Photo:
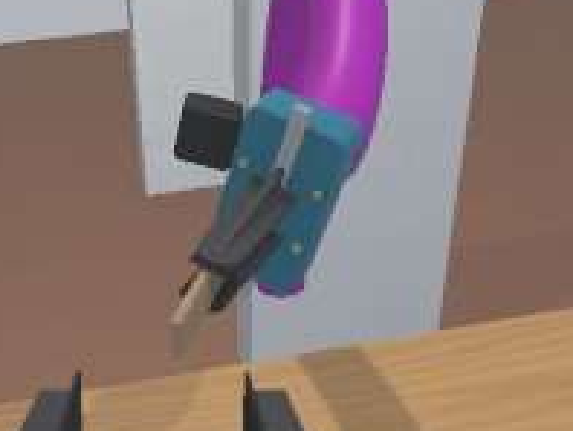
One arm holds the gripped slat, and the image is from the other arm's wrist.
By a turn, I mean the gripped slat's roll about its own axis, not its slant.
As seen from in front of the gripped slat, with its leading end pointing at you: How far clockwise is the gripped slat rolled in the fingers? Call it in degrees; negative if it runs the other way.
-17
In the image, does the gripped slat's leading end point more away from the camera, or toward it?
Toward
